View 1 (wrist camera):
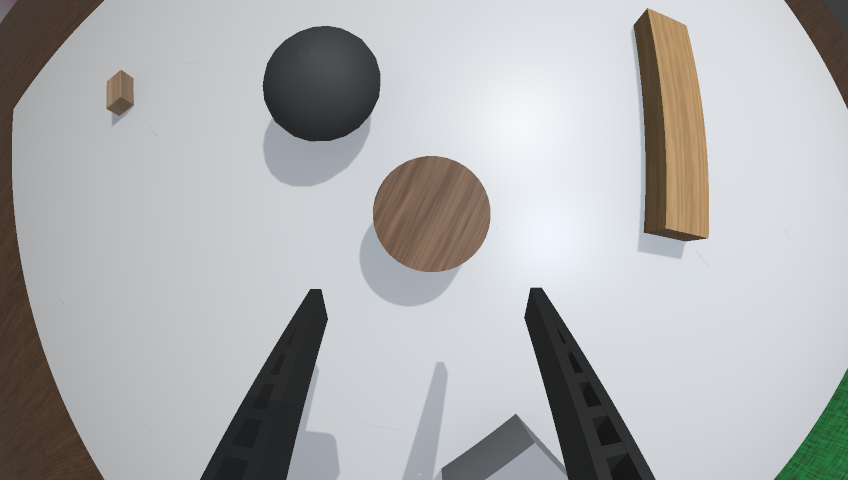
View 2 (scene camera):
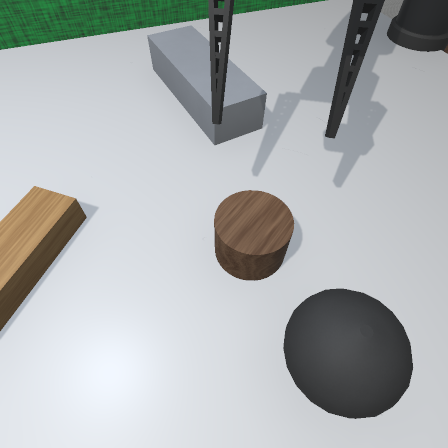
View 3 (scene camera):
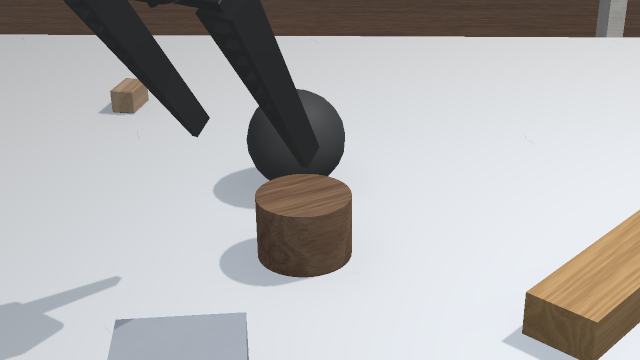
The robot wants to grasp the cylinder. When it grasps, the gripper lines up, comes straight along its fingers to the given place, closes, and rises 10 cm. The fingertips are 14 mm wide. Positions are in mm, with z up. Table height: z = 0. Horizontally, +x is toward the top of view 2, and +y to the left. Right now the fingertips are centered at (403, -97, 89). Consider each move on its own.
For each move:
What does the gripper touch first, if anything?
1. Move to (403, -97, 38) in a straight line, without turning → Nothing
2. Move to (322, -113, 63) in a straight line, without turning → Nothing
